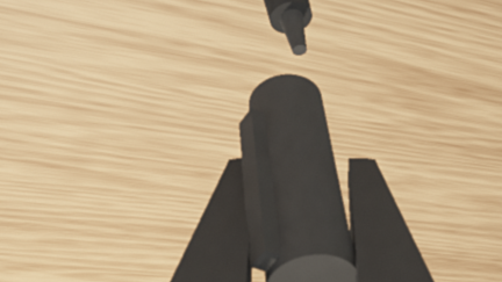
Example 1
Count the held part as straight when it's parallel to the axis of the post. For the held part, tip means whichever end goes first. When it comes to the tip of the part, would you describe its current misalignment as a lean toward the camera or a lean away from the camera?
Away

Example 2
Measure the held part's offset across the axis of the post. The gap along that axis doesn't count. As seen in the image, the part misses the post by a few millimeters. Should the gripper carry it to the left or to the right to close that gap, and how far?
To the right, 5 mm

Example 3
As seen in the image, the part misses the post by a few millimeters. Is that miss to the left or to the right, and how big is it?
To the left, 5 mm

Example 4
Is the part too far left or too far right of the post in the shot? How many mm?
Left, 5 mm

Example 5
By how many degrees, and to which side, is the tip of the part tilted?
3° to the right

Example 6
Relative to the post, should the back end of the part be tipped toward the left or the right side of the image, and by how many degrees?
Toward the right side, 3 degrees

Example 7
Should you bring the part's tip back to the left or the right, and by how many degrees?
The left, 3°
